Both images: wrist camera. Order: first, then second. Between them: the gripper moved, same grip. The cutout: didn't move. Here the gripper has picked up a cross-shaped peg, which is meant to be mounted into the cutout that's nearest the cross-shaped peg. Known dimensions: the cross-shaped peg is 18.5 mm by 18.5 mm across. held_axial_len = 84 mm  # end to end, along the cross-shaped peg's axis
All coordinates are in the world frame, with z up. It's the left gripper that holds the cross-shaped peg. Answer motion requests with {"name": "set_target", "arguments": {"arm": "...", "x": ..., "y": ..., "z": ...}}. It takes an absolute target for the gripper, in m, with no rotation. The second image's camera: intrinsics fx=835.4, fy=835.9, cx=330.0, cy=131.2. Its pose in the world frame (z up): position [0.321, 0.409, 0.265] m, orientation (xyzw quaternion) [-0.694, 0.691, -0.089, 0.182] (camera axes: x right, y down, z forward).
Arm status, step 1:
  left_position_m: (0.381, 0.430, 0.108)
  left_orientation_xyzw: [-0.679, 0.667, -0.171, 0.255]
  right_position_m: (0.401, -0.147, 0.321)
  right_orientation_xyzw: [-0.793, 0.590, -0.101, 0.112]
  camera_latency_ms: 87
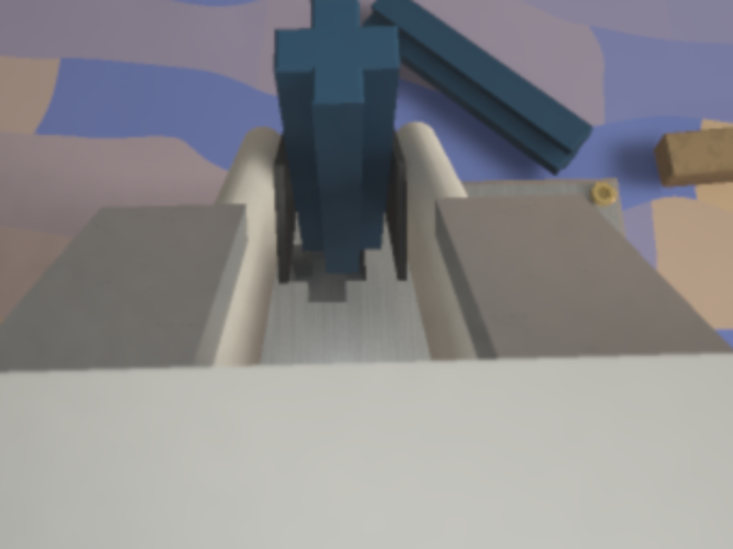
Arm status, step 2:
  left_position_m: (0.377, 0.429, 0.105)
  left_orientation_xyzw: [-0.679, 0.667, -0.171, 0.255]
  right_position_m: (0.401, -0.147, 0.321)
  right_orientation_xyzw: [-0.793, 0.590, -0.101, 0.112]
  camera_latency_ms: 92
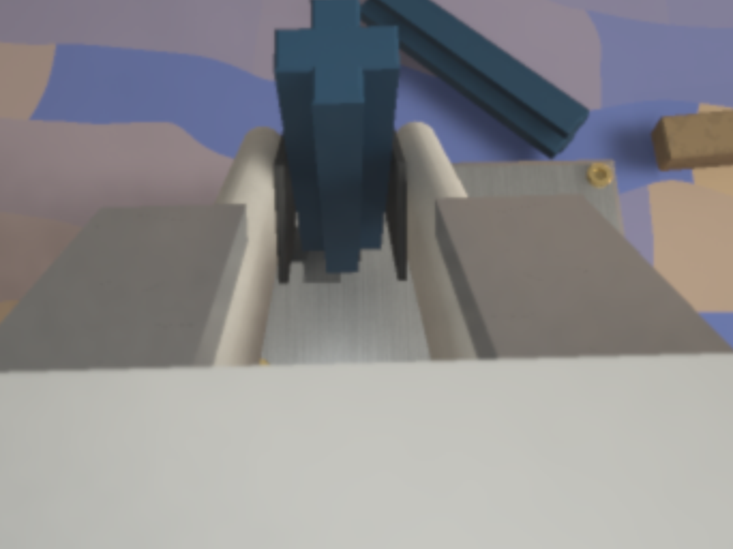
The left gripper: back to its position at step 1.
{"name": "set_target", "arguments": {"arm": "left", "x": 0.381, "y": 0.430, "z": 0.108}}

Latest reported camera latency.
92 ms

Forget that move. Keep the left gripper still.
{"name": "set_target", "arguments": {"arm": "left", "x": 0.377, "y": 0.429, "z": 0.105}}
